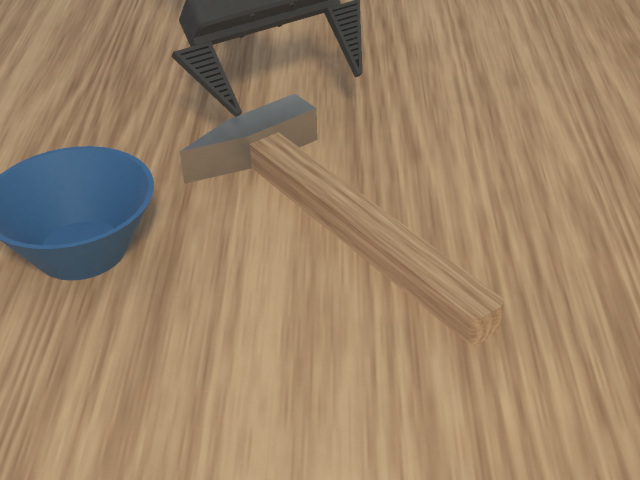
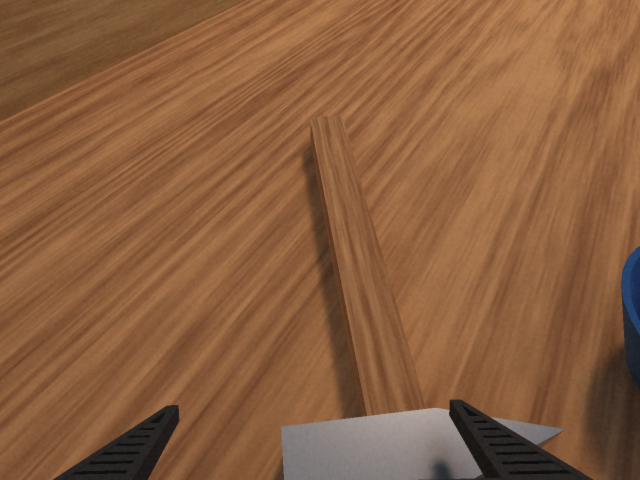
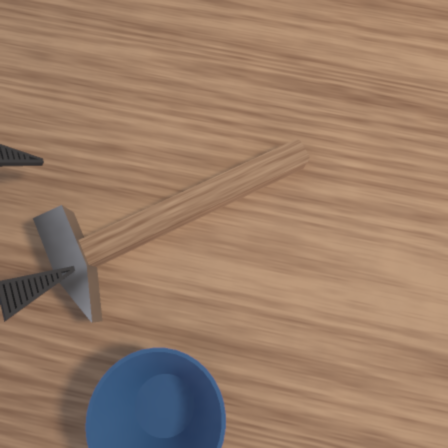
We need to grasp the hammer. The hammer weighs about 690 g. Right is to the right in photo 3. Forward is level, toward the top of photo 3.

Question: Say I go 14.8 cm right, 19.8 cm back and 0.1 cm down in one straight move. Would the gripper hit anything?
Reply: Yes
